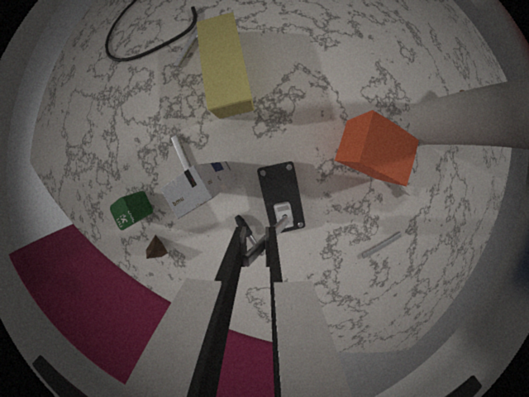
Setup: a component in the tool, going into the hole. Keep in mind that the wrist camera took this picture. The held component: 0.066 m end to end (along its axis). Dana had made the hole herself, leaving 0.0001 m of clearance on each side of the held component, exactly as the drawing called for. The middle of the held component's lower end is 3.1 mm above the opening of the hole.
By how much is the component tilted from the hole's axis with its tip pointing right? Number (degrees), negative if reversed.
28.7
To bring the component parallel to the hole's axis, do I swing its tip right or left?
left
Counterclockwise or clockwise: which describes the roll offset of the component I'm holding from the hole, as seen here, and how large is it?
Clockwise, 12.1°.
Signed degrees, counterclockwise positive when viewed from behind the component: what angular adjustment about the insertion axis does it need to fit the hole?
+12.1
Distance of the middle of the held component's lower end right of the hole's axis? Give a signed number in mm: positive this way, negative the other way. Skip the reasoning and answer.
0.0
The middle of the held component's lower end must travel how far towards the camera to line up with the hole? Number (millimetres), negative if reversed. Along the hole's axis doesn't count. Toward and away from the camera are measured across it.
-0.1
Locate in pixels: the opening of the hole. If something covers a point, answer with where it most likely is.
x=285, y=219
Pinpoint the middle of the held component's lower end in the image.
x=285, y=220
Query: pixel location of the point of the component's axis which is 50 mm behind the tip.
x=258, y=248
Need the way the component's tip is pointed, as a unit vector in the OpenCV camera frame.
[0.46, -0.26, 0.85]
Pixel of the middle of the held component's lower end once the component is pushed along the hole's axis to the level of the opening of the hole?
x=285, y=219
